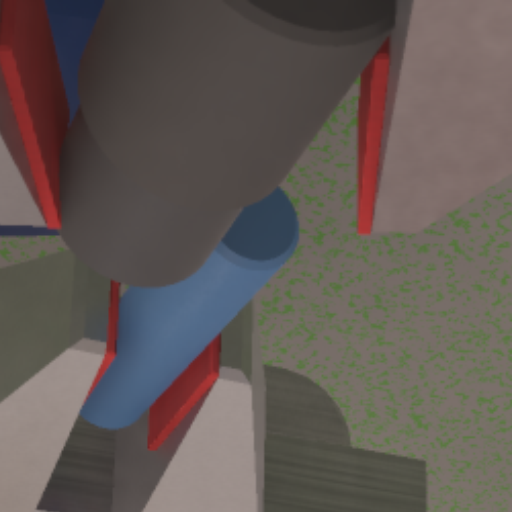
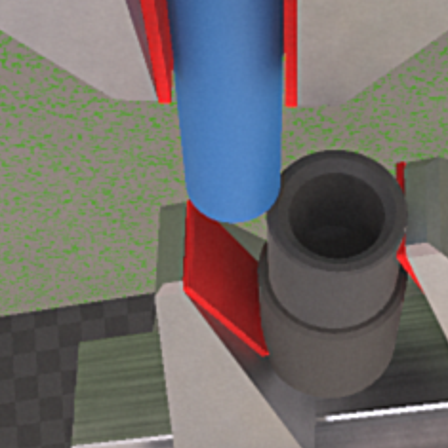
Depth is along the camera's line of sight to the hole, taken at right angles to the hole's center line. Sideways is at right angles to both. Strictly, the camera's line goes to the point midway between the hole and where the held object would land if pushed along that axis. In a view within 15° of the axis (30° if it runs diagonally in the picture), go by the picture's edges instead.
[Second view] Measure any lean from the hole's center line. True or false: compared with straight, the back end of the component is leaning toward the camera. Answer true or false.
false
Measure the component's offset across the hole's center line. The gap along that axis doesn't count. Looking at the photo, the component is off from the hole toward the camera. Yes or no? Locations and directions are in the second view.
No
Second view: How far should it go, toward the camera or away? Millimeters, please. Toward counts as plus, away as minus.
+3 mm
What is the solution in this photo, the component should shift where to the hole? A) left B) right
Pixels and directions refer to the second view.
B
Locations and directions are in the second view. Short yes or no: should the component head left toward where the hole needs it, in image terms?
No
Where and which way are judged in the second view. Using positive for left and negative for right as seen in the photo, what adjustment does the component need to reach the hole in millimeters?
-13 mm
